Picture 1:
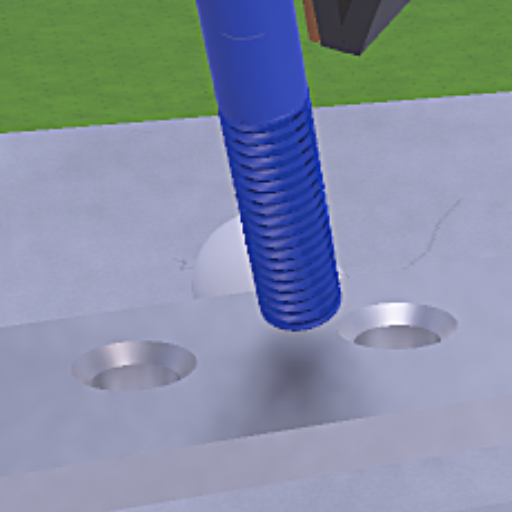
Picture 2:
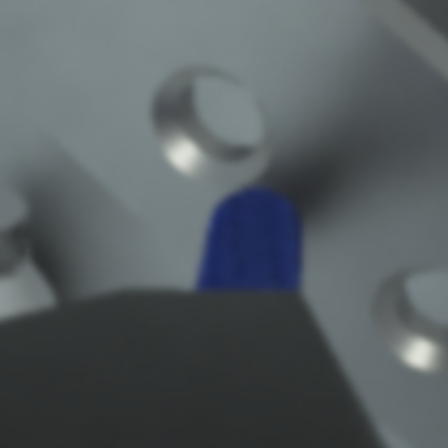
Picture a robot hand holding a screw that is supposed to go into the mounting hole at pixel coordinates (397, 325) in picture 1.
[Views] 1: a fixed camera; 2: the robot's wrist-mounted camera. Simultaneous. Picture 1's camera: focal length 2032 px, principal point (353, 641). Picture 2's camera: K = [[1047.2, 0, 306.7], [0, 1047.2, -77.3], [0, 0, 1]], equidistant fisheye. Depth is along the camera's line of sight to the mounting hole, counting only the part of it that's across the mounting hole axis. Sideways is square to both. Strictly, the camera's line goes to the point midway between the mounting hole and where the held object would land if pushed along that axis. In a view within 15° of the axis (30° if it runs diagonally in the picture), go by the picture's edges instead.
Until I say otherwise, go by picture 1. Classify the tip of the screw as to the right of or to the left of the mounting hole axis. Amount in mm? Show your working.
Leading end at (301, 303), mounting hole at (397, 325)
Gap along the axis ≈ 2.9 mm
Pushed straight in, it lands at (301, 327)
Its miss has a component of 95.2 px left
Scale that way ≈ 8.54 px/mm
Offset = 95.2 / 8.54 = 11.1 mm
Answer: 11.1 mm left
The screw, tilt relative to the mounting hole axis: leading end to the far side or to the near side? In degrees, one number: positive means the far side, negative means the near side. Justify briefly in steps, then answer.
If it were straight, the screw would be seen about 69° from end-on
It's seen about 48° from end-on
Its rear end leans 69 - 48 = 21° to the near side, so its leading end points to the far side
Answer: 21
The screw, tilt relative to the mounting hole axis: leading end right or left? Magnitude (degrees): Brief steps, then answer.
Leading end at (301, 303)
30 mm back along its center line: (261, 92)
If it were straight, that would be at (290, 43)
The difference has a component of 27.7 px left
At about 9.36 px/mm, that's 27.7 / 9.36 = 3.0 mm
Its rear end leans asin(3.0 / 30) = 6° that way, so its leading end points right
Answer: 6° right
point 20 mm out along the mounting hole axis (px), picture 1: (394, 158)
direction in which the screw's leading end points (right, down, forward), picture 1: [0.12, 0.61, 0.79]
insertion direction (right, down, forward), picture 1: [0.02, 0.86, 0.51]
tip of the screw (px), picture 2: (256, 227)
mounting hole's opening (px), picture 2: (210, 128)
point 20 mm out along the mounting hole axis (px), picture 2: (113, 224)
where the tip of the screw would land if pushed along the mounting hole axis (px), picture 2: (267, 213)
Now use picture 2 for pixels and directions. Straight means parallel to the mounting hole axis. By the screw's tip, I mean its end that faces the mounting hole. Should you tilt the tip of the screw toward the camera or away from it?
toward
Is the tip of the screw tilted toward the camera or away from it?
away
